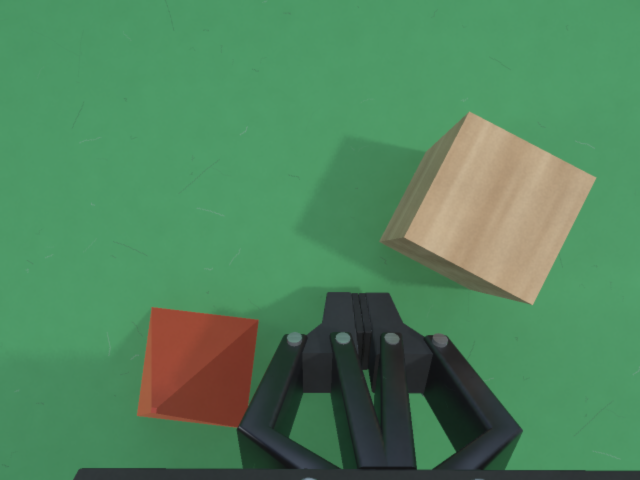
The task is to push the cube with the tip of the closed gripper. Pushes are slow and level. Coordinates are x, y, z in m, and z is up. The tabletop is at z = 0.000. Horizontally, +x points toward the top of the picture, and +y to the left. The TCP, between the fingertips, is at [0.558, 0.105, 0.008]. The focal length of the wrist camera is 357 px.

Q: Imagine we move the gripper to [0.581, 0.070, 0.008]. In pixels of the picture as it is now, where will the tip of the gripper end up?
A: [446, 252]

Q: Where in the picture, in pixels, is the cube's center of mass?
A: [469, 214]

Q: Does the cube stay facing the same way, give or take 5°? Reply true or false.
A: false

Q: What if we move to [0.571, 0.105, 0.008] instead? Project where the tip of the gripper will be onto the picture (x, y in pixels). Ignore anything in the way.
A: [356, 278]

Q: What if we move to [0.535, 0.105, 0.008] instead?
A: [357, 370]
